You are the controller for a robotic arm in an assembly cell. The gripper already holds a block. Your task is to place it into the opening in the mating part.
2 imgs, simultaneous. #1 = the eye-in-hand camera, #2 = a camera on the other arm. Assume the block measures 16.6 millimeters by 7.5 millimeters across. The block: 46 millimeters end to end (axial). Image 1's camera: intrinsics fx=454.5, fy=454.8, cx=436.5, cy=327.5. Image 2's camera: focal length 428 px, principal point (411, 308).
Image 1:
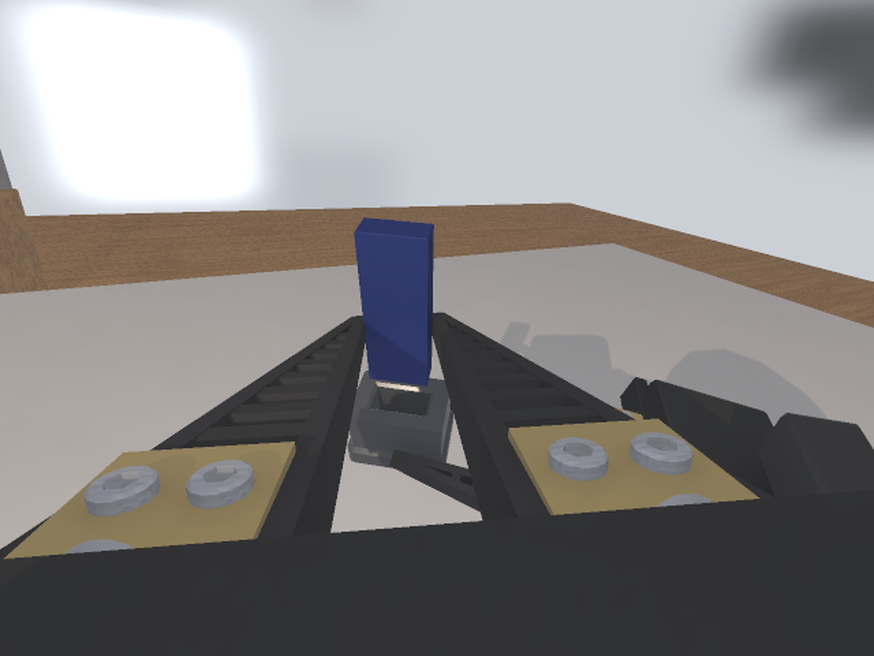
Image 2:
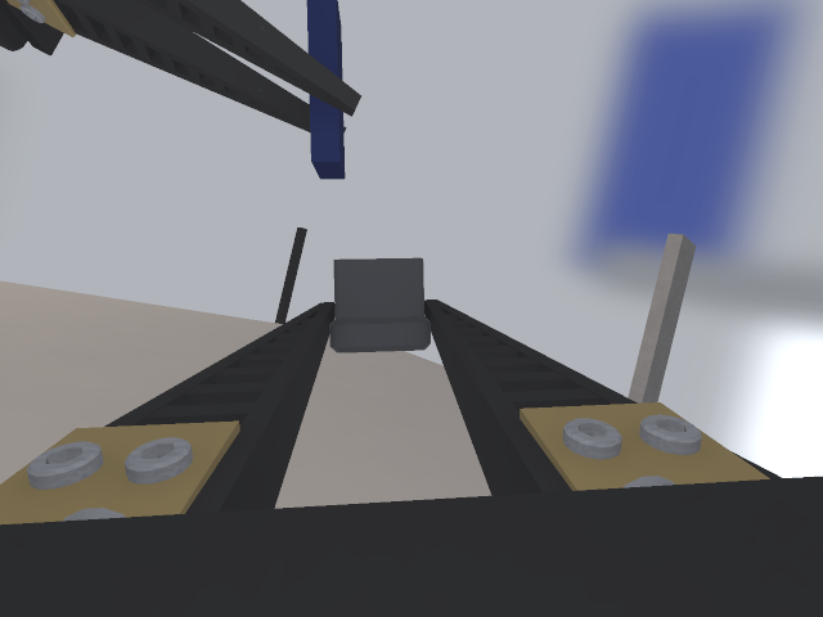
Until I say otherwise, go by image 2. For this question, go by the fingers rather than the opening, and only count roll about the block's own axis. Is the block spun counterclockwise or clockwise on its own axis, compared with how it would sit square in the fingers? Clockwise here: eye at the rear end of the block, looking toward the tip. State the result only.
Clockwise
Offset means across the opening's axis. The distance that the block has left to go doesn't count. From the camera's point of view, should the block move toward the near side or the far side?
Toward the far side.
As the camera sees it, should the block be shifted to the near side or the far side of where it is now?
the far side
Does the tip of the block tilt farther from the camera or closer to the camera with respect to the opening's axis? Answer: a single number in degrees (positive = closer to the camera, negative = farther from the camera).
0
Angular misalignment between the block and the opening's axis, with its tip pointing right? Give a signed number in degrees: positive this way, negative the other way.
0
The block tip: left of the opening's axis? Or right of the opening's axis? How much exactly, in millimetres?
Left, 13.4 mm
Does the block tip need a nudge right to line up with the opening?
Yes
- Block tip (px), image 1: (401, 373)
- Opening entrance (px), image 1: (401, 398)
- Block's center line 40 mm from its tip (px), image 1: (395, 251)
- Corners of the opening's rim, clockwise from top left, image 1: (377, 384), (431, 391), (425, 414), (369, 406)
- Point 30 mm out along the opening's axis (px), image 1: (397, 332)
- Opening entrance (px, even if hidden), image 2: (378, 264)
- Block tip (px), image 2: (329, 171)
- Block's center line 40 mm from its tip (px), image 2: (325, 27)
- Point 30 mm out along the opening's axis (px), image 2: (376, 161)
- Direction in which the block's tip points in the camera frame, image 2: [0.02, 1.00, 0.02]
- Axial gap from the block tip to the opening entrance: 26.0 mm
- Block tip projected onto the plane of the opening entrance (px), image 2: (331, 263)
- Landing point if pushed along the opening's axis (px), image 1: (403, 430)
